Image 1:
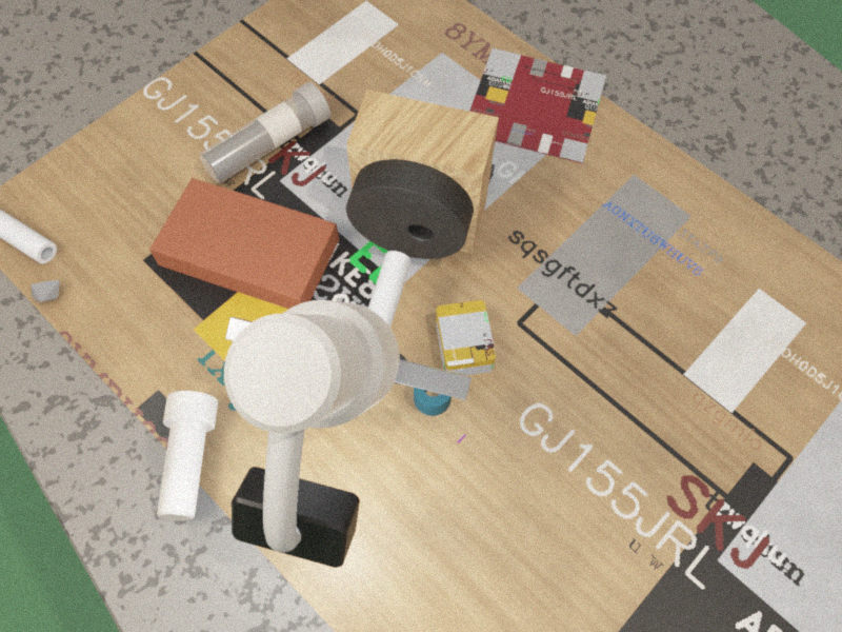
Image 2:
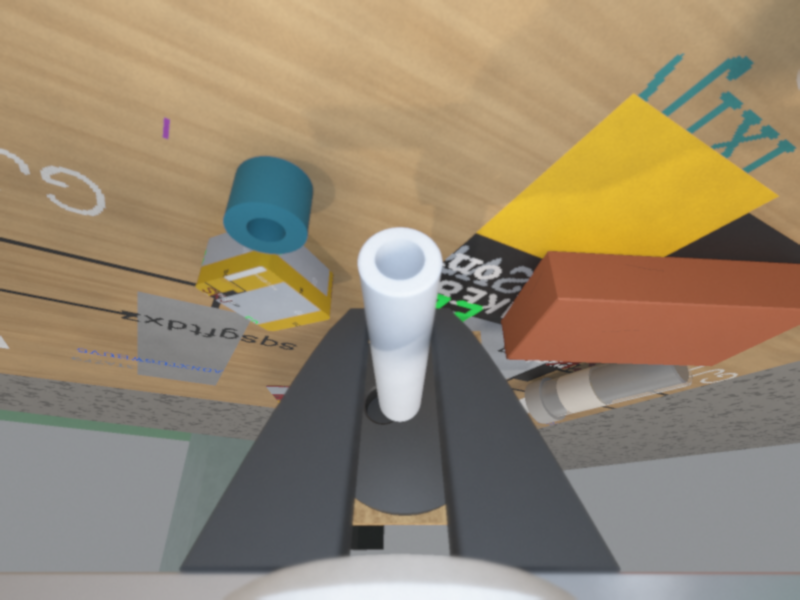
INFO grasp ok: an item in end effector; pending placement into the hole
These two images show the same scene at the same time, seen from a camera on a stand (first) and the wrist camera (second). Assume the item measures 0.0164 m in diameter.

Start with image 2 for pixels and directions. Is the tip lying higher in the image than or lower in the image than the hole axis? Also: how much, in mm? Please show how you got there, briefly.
Tip at (399, 400), hole at (383, 404)
Gap along the axis ≈ 24.4 mm
Pushed straight in, it lands at (400, 415)
Its miss has a component of 11.6 px toward the bottom of the picture
Scale that way ≈ 2.21 px/mm
Offset = 11.6 / 2.21 = 5.2 mm
So: Lower, 5.2 mm
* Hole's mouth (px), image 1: (420, 233)
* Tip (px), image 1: (398, 258)
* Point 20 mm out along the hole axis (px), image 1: (412, 259)
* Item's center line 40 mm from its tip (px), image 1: (380, 314)
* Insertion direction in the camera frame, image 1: [0.25, -0.87, 0.42]
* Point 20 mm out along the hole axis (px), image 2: (381, 390)
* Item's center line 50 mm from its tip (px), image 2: (399, 352)
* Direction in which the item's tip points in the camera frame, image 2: [0.00, 0.49, 0.87]
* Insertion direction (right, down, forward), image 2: [0.00, 0.49, 0.87]
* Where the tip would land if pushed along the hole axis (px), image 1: (408, 226)
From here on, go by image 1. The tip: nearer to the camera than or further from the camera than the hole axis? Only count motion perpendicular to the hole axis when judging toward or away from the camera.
Nearer
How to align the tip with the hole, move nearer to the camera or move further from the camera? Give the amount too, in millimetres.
Further, 4.0 mm
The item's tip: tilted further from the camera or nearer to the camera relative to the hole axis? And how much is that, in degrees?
0°
